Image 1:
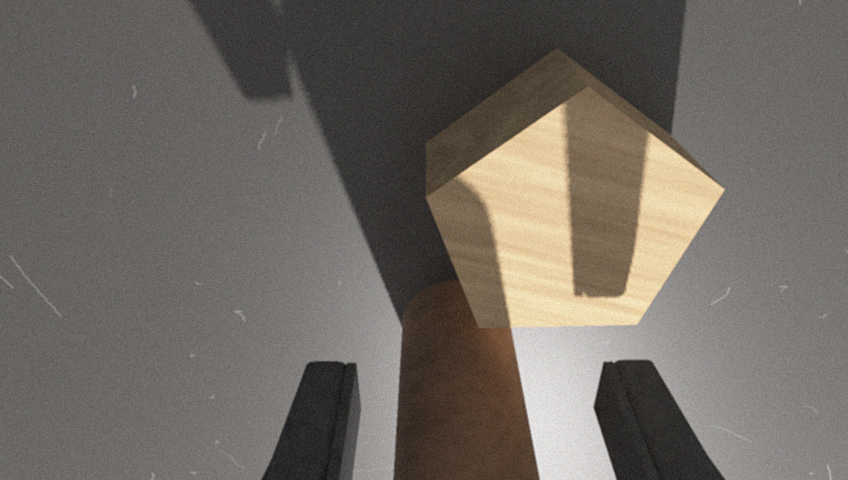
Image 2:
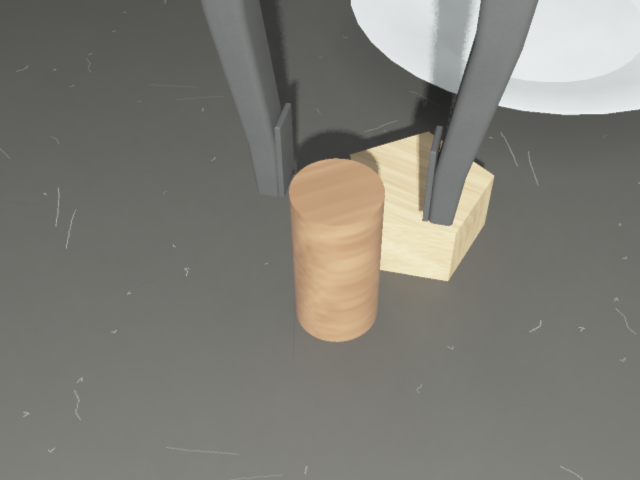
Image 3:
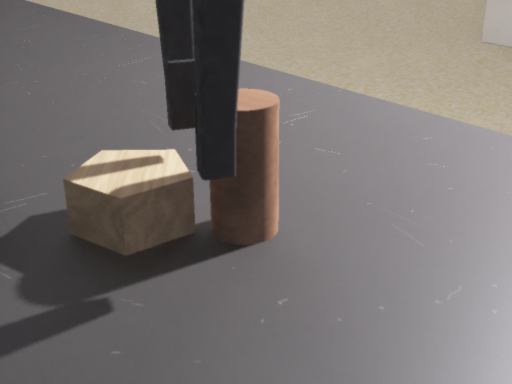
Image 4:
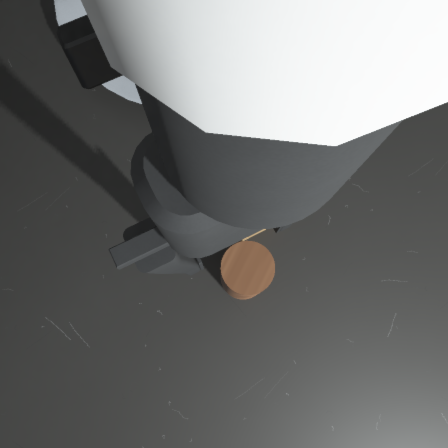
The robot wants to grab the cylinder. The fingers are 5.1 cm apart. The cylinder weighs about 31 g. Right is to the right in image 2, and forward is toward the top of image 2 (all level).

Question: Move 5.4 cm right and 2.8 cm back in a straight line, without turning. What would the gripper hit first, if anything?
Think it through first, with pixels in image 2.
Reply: Path of the gripper's tip: (356, 196) to (517, 251)
Height above the table: 4.3 cm to 4.3 cm
After 1.2 cm, a finger hits the cylinder at (311, 164).
Answer: The cylinder
